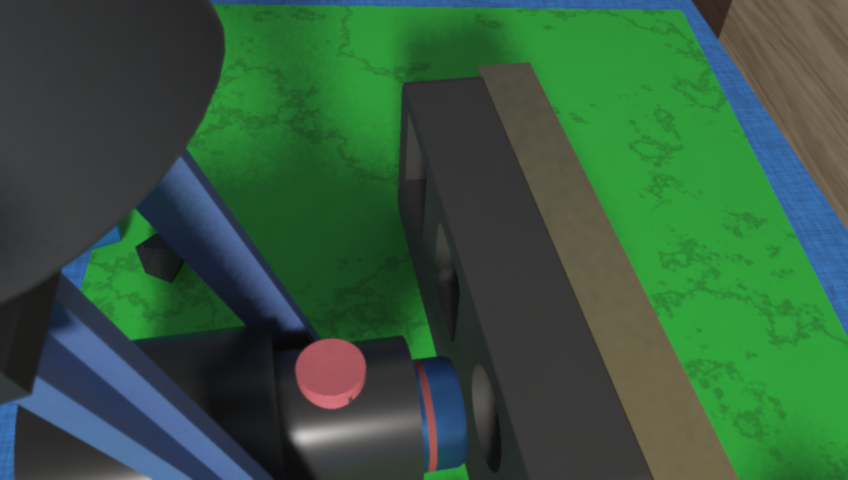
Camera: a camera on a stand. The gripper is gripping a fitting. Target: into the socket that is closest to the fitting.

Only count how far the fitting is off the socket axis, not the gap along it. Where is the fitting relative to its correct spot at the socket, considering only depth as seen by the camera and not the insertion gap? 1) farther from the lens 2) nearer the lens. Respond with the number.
2
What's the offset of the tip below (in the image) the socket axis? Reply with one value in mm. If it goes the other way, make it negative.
-3
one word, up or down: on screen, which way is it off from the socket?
up
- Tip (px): (454, 410)
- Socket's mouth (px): (485, 418)
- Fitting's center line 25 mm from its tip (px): (361, 423)
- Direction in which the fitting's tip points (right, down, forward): [0.98, -0.11, 0.17]
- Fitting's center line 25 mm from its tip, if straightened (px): (361, 424)
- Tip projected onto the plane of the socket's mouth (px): (497, 403)
